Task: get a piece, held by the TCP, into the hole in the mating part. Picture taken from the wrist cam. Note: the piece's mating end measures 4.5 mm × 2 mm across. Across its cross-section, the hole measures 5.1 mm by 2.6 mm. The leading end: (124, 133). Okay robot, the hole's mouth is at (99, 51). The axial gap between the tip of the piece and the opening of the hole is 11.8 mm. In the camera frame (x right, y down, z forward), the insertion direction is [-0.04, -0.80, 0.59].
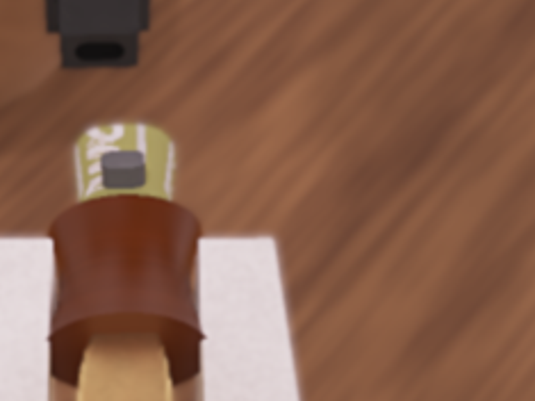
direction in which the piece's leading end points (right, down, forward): [-0.01, -0.59, 0.81]
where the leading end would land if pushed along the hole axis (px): (119, 46)
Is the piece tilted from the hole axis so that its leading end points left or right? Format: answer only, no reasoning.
right
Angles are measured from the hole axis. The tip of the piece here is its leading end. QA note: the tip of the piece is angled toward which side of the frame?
Right
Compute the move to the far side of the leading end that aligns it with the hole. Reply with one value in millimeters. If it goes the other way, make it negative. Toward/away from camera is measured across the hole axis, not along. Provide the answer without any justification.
+0.6
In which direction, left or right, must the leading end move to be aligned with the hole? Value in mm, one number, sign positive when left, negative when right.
+2.0
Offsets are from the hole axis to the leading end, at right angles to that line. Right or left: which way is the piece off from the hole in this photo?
It's off to the right.
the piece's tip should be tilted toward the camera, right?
yes
